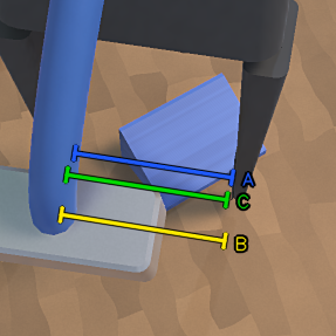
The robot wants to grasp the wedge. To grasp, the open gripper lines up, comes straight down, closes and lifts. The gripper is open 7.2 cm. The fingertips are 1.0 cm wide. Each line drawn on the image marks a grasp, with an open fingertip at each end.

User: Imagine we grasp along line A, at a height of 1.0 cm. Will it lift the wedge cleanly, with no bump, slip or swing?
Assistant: No
